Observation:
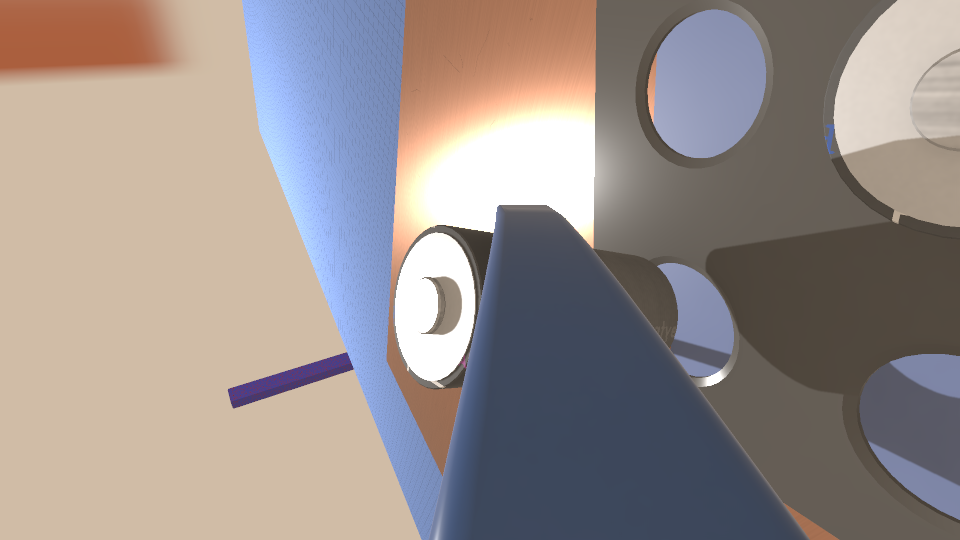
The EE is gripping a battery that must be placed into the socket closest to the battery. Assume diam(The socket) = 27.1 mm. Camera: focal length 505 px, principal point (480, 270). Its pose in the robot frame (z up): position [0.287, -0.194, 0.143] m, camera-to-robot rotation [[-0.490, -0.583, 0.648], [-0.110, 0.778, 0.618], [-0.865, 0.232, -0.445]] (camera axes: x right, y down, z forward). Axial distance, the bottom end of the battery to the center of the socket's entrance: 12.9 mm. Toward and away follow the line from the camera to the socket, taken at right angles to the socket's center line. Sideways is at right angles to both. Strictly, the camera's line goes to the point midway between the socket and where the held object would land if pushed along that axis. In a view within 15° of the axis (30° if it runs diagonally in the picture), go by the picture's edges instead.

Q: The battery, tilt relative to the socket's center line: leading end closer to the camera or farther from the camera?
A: farther
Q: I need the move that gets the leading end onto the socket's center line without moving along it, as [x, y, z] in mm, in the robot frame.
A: [-4.9, 3.0, 0.0]
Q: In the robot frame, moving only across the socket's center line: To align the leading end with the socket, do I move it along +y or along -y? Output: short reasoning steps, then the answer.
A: Move down in the image ≈ 5.7 mm, along [-0.84, 0.55, 0.00]
Move farther from the camera ≈ -0.2 mm, along [0.55, 0.84, 0.00]
y: 5.7 × 0.55 + -0.2 × 0.84 = 3.0 mm
So: +y
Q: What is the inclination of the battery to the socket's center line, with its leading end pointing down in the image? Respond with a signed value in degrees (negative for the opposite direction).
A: 13
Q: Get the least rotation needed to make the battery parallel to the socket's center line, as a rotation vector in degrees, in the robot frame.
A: [-21, -2, 0]
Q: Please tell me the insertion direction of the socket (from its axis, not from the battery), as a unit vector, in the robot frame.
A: [0.00, 0.00, -1.00]
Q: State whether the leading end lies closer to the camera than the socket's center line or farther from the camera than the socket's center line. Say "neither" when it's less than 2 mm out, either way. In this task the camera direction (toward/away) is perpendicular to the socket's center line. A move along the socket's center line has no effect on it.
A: neither
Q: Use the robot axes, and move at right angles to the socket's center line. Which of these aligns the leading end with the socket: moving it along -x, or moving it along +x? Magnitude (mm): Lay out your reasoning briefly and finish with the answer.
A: Move down in the image ≈ 5.7 mm, along [-0.84, 0.55, 0.00]
Move farther from the camera ≈ -0.2 mm, along [0.55, 0.84, 0.00]
x: 5.7 × -0.84 + -0.2 × 0.55 = -4.9 mm
So: -x, 4.9 mm
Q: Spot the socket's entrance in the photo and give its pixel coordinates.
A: (677, 321)
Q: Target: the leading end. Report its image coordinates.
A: (624, 313)
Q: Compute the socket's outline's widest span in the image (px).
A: 123 px
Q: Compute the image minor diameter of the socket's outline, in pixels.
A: 87 px
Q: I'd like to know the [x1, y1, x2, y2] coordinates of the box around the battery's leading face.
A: [579, 254, 678, 374]
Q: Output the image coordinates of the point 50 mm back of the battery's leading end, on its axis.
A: (430, 305)
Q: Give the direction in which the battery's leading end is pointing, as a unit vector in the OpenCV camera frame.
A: [0.79, 0.08, 0.61]
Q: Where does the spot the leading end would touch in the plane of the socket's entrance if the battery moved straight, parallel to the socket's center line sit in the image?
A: (665, 298)
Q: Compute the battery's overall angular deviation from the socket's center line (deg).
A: 21°
